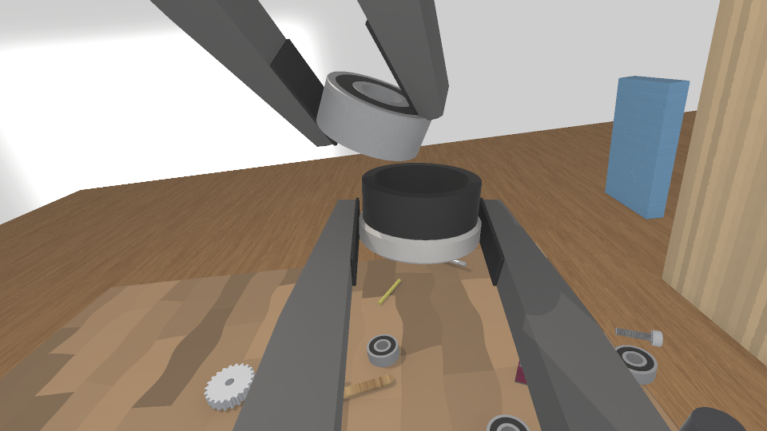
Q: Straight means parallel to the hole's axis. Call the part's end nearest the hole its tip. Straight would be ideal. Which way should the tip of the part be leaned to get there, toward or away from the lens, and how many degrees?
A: Toward the lens, 10°
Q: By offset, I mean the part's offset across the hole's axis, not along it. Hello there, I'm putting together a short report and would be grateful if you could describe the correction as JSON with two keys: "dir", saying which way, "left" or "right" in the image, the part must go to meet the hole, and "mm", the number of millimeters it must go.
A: {"dir": "right", "mm": 19}
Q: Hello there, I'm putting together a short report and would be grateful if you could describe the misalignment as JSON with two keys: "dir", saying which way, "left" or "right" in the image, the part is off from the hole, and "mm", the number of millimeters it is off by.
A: {"dir": "left", "mm": 19}
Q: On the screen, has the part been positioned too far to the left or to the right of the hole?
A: It has been positioned too far to the left.
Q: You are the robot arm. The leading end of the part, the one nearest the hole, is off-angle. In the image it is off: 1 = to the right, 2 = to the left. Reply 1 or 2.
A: 2
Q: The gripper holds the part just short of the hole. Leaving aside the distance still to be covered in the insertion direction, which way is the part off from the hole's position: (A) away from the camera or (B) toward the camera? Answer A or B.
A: B
